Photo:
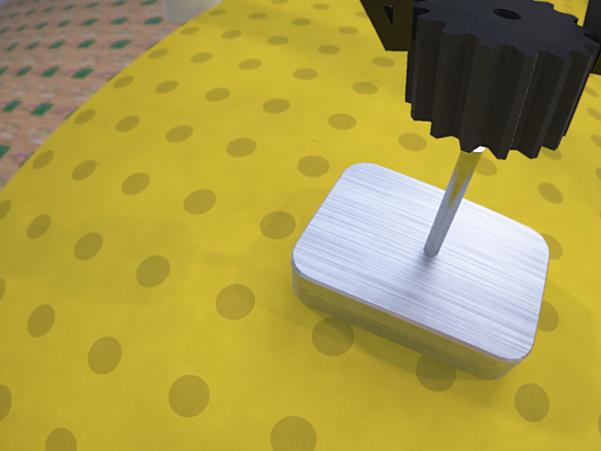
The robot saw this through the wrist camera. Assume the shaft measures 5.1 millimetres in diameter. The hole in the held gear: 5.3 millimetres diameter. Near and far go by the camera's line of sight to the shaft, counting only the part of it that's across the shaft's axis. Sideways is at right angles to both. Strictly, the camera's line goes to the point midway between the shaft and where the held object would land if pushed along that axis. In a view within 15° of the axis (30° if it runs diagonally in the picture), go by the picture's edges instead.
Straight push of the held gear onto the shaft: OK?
Not yet. Tilt the held gear's top 7 degrees to the right and 3 degrees further from the camera, pivoting on its leading end. Shift the held gear 2.4 mm further from the camera. Then push it straight on.
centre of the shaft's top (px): [474, 145]
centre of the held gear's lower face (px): [487, 106]
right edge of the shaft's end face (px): [484, 149]
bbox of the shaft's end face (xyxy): [464, 138, 484, 152]
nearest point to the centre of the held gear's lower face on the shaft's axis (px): [491, 102]
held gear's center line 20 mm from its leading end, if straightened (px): [518, 26]
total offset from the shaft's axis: 2.4 mm
